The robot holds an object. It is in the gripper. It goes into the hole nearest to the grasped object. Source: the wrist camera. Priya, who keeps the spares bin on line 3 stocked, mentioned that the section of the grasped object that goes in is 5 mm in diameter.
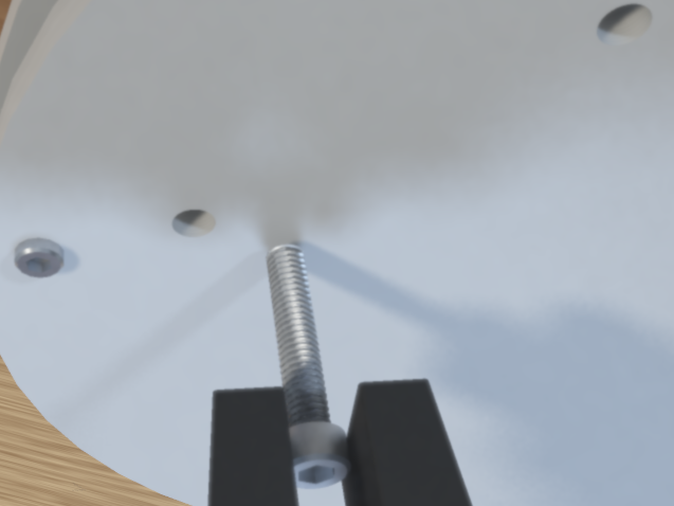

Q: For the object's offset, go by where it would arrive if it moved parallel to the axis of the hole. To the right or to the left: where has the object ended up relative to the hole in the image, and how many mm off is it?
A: To the right, 11 mm

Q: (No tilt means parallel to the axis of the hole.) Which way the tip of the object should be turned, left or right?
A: It should be turned to the right.

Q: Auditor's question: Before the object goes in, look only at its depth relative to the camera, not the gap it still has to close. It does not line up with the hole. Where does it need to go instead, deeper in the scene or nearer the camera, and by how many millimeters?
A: Nearer the camera, 6 mm

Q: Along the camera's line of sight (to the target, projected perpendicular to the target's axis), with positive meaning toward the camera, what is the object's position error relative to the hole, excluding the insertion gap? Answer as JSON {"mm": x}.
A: {"mm": -6}

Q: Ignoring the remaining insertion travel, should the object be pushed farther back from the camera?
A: No.

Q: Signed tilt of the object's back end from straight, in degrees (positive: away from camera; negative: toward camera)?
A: -1.9°

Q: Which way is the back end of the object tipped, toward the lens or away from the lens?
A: Toward the lens

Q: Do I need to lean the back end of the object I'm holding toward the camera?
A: No.
